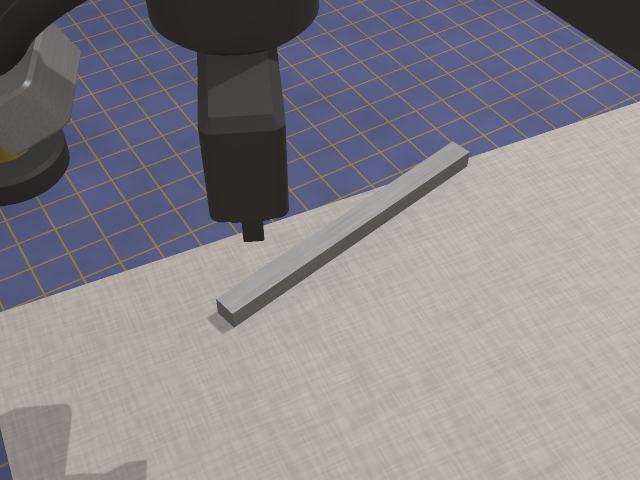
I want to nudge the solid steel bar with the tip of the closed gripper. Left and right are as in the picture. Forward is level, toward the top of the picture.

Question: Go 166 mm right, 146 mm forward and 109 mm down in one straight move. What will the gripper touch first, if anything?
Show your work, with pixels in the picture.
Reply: Path of the gripper's tip: (253, 232) to (512, 190)
Height above the table: 129 mm to 20 mm
Nothing is in the way.
Answer: Nothing
